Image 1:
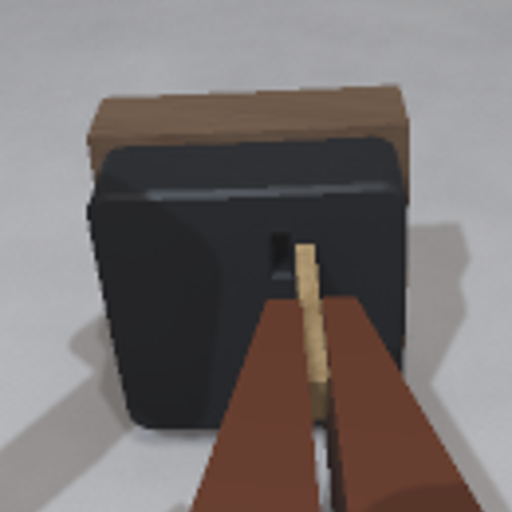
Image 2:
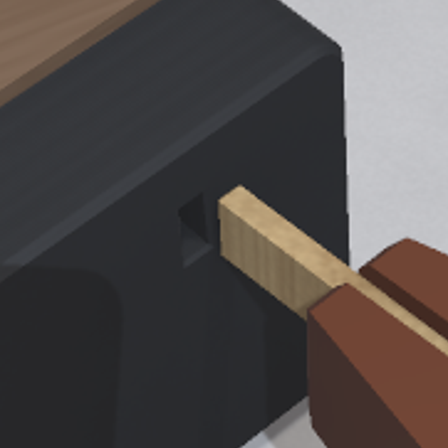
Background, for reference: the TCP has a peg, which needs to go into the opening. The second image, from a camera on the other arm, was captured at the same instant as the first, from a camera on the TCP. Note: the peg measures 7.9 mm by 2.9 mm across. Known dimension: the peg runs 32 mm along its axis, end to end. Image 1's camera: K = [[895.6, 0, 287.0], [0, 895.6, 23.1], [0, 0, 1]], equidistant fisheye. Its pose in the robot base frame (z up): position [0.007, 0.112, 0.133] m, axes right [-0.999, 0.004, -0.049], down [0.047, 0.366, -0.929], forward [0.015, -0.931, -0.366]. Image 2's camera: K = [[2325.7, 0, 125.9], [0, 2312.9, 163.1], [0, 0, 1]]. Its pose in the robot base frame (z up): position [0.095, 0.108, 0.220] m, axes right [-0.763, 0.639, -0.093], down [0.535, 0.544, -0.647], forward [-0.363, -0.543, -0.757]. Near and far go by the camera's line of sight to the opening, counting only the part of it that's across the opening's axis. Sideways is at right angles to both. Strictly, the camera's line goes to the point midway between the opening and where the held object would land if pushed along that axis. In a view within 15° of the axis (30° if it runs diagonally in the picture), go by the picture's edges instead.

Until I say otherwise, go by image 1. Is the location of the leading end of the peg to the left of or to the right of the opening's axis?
right

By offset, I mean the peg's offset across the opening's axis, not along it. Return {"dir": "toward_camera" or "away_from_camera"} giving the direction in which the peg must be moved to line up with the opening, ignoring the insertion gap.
{"dir": "toward_camera"}

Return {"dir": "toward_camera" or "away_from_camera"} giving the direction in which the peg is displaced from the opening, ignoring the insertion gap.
{"dir": "away_from_camera"}
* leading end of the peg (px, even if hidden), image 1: [304, 262]
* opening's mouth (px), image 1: [280, 255]
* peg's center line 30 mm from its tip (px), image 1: [316, 391]
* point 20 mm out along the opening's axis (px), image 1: [280, 338]
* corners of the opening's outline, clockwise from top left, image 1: [269, 235], [289, 234], [291, 275], [272, 276]
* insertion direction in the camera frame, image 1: [0.00, -0.37, 0.93]
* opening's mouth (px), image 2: [196, 228]
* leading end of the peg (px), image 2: [227, 218]
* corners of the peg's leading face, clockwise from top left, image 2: [218, 199], [233, 188], [236, 236], [221, 247]
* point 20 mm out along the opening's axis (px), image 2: [340, 350]
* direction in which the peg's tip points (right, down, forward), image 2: [-0.67, -0.52, 0.54]
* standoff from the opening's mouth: 0.2 mm
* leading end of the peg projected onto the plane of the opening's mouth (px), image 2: [226, 216]
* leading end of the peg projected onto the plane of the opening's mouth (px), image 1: [304, 261]

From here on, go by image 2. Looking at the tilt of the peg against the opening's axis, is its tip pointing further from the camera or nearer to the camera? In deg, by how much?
nearer, 0.3 deg
